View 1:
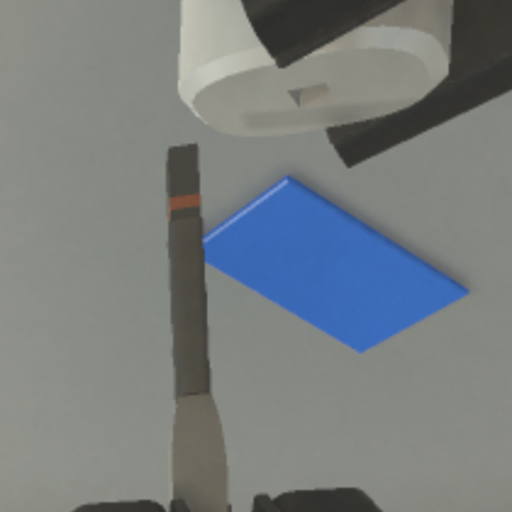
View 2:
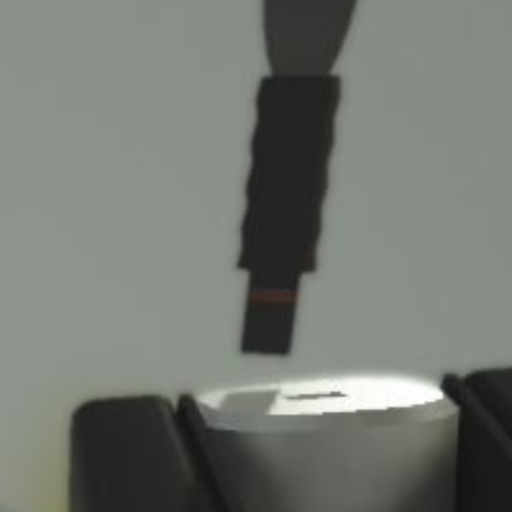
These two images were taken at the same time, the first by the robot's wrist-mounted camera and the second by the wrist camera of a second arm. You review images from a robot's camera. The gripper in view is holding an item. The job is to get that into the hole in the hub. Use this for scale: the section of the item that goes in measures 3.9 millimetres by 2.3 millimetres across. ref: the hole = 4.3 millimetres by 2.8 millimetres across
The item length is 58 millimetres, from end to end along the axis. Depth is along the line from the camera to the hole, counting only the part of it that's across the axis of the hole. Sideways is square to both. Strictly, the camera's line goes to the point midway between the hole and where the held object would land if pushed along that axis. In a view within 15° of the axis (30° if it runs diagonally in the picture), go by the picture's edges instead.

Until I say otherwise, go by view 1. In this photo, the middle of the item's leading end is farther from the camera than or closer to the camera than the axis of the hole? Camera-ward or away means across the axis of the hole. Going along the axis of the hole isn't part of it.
Farther

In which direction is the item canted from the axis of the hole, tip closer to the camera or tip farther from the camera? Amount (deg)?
Farther, 6°

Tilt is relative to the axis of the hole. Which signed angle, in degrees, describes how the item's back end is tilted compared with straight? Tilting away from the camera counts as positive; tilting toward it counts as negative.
-6°

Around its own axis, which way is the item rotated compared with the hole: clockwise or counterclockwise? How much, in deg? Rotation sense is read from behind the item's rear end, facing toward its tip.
Clockwise, 20°

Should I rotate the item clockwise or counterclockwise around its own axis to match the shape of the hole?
Counterclockwise

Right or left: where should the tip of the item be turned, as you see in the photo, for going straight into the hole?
right

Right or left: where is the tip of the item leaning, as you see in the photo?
left
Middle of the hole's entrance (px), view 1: (312, 95)
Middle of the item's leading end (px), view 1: (181, 155)
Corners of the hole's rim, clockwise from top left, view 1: (287, 91), (325, 82), (337, 100), (299, 108)
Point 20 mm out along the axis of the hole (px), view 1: (298, 355)
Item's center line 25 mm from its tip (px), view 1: (195, 450)
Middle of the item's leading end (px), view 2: (265, 352)
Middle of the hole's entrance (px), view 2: (314, 396)
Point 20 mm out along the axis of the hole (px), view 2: (321, 112)
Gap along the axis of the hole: 2.3 mm
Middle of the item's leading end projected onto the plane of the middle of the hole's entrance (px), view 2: (264, 381)
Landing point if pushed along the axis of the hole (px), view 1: (182, 126)
